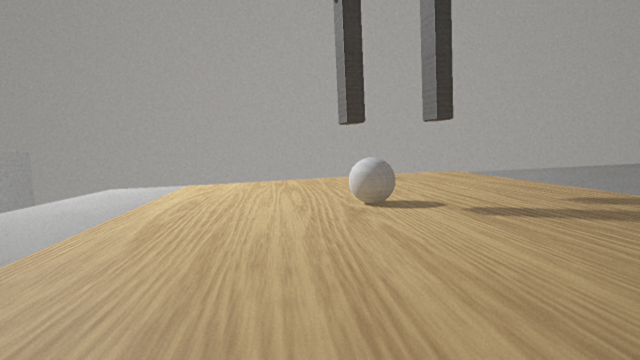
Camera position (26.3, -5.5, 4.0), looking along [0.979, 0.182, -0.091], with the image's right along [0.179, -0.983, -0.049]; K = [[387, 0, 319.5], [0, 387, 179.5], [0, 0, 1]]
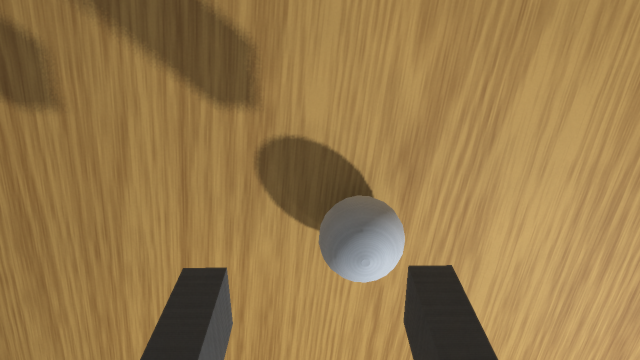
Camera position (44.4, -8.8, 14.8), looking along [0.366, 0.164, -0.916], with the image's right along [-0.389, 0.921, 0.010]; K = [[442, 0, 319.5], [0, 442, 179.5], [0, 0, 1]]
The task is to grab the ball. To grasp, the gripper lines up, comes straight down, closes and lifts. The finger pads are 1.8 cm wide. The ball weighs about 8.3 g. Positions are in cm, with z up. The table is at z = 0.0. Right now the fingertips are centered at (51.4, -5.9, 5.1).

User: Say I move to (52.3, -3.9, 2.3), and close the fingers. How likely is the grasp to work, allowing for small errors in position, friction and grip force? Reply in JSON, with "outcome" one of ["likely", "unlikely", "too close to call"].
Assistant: {"outcome": "too close to call"}
